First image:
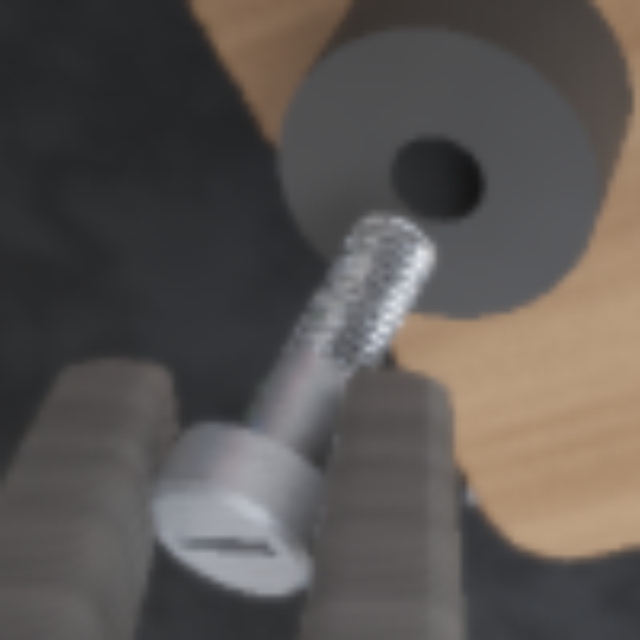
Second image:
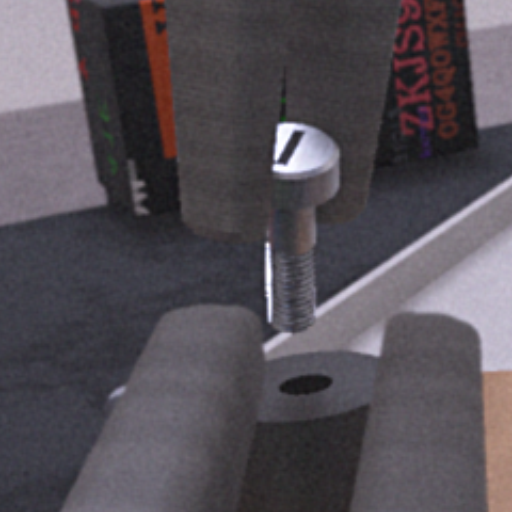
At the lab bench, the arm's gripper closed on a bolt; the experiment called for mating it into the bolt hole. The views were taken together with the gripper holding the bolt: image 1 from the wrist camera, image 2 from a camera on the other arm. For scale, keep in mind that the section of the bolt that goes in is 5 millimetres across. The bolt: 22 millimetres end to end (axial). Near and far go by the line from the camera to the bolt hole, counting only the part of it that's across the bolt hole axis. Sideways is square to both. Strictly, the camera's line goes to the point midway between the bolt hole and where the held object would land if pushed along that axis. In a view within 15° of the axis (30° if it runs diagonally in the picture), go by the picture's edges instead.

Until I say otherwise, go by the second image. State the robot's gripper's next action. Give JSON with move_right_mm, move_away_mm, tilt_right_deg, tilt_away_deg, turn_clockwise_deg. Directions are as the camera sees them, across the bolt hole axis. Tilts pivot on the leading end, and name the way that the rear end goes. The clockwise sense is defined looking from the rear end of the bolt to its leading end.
{"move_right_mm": 0.4, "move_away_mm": 0.3, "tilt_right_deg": -6, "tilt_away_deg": 20, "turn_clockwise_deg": 0}
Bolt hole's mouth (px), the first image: [437, 180]
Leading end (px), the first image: [396, 242]
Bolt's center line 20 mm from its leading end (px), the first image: [238, 519]
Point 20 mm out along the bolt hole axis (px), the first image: [347, 366]
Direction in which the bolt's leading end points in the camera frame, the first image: [0.36, -0.75, 0.55]
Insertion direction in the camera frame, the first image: [0.18, -0.56, 0.81]
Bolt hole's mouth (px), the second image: [305, 384]
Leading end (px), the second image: [292, 319]
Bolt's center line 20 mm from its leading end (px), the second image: [290, 161]
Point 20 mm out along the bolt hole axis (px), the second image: [280, 205]
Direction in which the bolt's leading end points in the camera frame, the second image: [-0.10, 0.78, 0.62]
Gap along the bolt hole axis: 8 mm
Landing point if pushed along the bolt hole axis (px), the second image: [301, 386]
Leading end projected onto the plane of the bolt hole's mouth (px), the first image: [428, 177]
